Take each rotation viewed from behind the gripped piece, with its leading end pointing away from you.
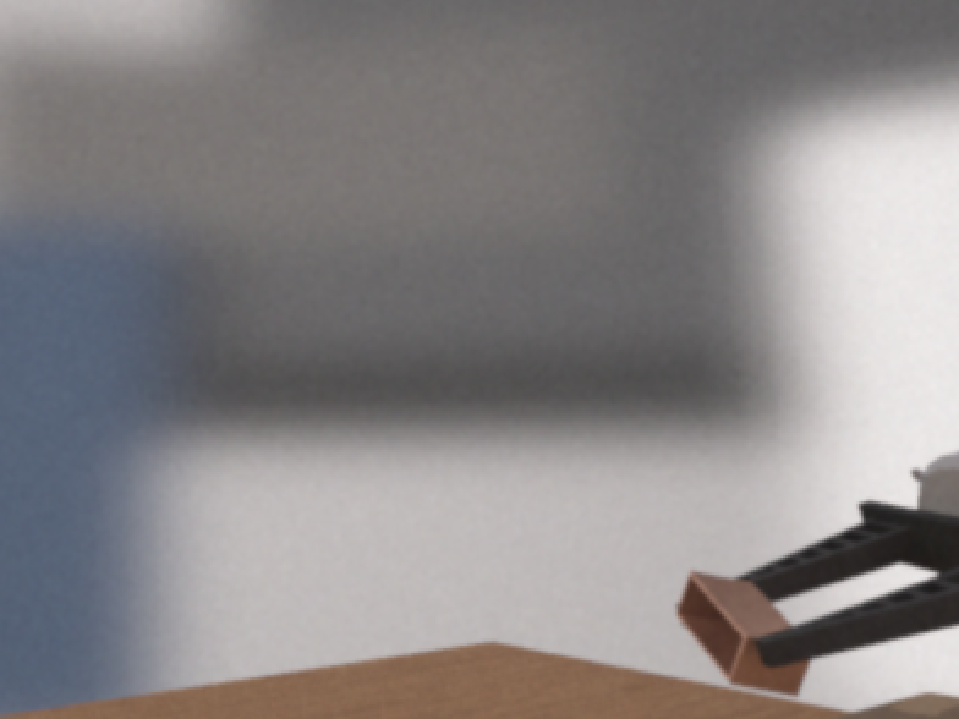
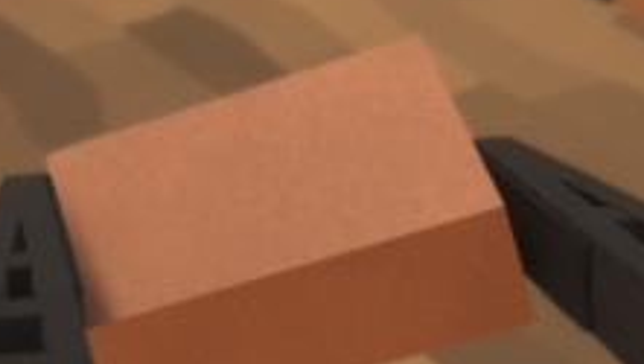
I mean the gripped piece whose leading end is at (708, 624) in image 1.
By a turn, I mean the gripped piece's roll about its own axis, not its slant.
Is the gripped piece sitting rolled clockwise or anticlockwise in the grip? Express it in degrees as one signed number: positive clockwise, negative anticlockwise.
-19

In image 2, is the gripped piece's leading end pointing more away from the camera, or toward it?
away

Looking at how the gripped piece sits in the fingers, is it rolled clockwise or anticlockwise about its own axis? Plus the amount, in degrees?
19° anticlockwise
